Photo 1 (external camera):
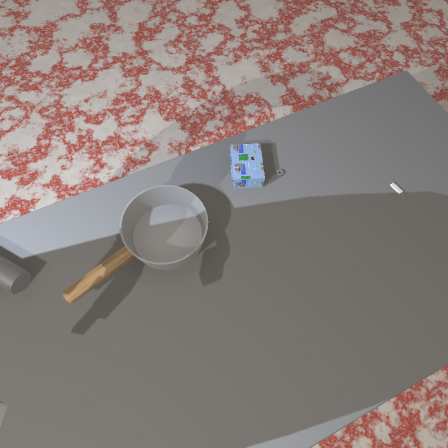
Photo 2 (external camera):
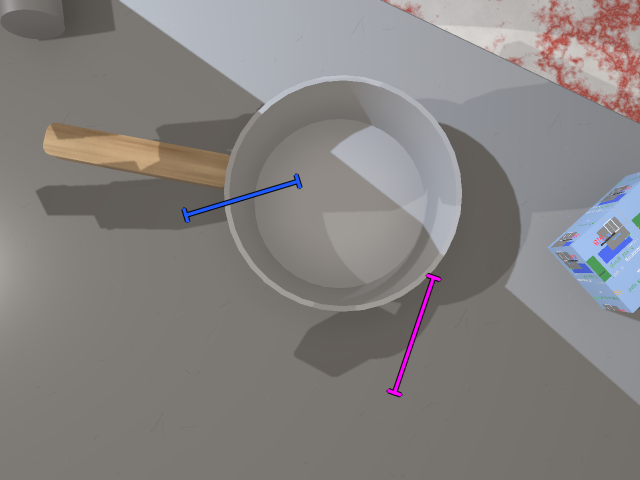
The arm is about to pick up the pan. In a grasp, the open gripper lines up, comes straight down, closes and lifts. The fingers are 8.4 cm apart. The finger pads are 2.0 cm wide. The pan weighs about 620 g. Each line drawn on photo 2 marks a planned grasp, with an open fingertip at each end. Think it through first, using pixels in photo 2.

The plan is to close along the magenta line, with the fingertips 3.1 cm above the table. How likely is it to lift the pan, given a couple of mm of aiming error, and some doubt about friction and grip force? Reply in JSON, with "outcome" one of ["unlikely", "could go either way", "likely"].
Open fingertips: (394, 392) and (433, 277)
Way in: a finger hits the pan at (428, 272).
Answer: {"outcome": "unlikely"}
